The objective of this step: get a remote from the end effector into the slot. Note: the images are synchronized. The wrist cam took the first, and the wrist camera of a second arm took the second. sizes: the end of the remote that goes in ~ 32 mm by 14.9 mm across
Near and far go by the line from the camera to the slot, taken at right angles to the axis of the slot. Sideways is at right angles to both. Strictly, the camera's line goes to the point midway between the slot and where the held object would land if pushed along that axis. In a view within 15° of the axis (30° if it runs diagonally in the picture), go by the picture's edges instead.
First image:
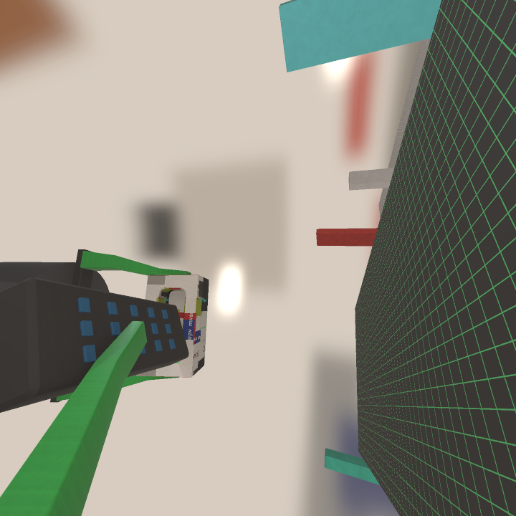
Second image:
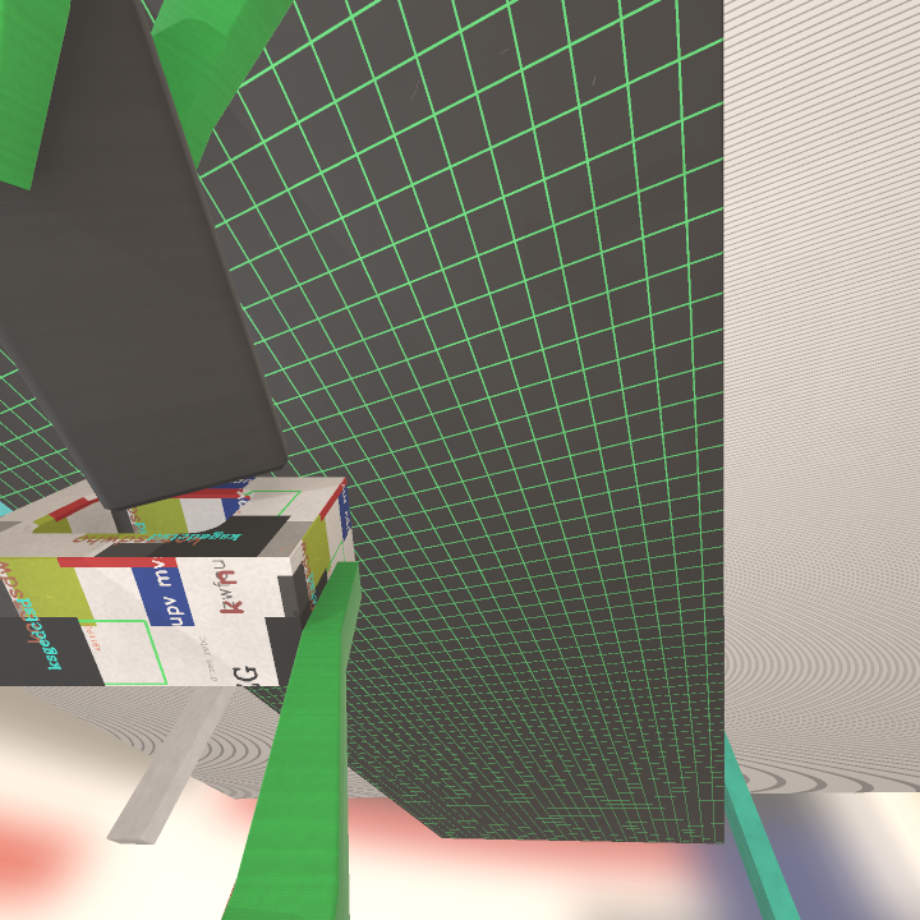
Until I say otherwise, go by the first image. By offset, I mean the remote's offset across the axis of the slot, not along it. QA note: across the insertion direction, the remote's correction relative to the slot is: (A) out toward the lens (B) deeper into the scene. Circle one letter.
B

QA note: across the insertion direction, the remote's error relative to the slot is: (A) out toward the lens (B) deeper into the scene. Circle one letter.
A

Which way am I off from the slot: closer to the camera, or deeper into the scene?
Closer to the camera.

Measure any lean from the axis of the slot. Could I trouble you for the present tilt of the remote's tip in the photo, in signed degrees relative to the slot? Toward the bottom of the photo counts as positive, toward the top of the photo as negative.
+7°

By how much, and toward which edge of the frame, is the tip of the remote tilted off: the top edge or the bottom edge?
7° toward the bottom edge

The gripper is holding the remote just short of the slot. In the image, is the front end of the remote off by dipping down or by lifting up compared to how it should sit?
down

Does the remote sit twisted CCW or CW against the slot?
It sits twisted 23° CCW.

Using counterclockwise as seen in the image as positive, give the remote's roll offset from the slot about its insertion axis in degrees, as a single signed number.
23

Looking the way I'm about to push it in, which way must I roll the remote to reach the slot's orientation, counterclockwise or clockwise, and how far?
Clockwise, 23°.

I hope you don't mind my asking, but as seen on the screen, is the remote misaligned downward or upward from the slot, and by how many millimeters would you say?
Downward, 11 mm

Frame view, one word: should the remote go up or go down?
up

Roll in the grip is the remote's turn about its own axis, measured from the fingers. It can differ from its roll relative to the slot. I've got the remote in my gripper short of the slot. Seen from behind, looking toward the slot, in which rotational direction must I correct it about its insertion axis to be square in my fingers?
Clockwise

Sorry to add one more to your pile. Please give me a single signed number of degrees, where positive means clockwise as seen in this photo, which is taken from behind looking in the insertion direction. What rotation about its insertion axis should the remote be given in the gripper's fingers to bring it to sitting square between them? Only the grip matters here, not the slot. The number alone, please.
23

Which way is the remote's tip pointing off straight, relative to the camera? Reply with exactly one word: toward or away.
toward

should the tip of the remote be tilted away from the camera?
yes

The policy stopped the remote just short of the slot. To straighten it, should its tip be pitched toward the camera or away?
Its tip should be pitched away from the camera.
